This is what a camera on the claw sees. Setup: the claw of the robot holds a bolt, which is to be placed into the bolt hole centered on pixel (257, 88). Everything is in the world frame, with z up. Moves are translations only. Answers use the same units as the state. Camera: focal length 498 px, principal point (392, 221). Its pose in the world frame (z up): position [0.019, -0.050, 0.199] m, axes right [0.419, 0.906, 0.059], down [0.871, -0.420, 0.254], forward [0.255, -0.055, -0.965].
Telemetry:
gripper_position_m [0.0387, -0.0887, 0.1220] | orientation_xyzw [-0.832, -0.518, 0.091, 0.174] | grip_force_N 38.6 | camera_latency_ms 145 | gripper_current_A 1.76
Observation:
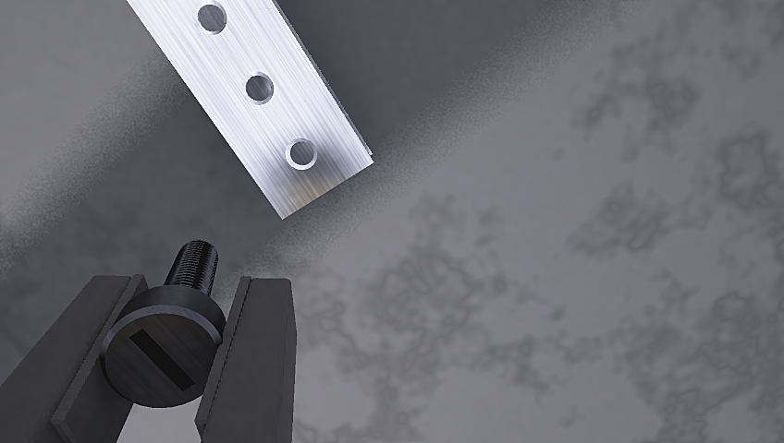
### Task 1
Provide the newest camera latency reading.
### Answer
145 ms
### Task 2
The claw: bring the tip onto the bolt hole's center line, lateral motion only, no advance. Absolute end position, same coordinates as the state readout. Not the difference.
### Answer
[0.0075, -0.0742, 0.1220]
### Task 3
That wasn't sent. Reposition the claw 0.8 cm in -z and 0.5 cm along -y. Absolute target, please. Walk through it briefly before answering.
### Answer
Now at [0.0387, -0.0887, 0.1220]
Move by [0.0000, -0.0050, -0.0080]
x: 0.0387 + 0.0000 = 0.0387
y: -0.0887 - 0.0050 = -0.0937
z: 0.1220 - 0.0080 = 0.1140
Answer: [0.0387, -0.0937, 0.1140]
